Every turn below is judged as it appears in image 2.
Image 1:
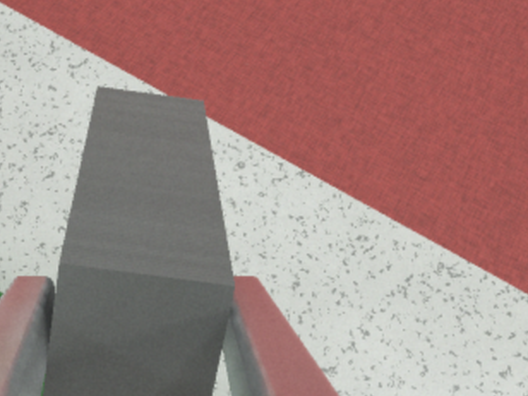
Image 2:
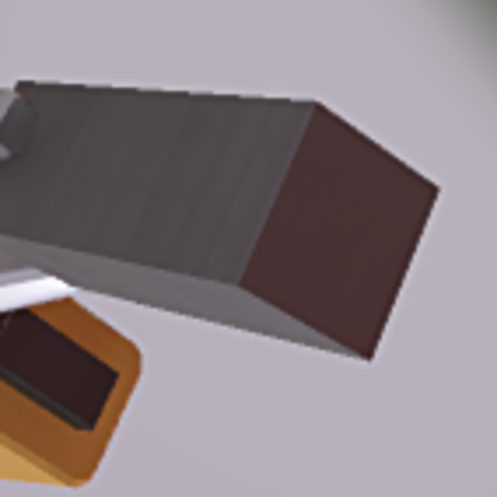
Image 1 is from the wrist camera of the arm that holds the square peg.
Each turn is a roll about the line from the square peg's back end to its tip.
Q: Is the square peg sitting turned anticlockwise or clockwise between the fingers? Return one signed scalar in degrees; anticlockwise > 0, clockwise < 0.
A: +8
